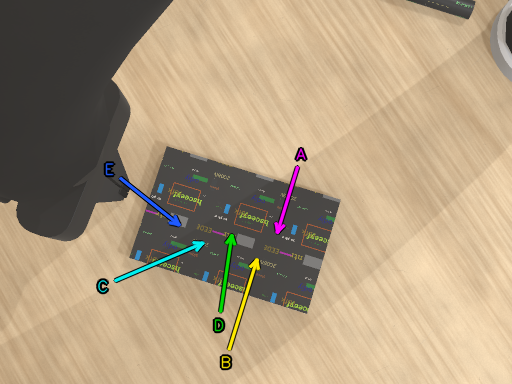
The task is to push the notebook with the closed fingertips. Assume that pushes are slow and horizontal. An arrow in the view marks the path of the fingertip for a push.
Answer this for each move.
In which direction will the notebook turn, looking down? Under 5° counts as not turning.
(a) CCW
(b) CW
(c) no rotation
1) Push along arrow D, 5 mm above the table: c
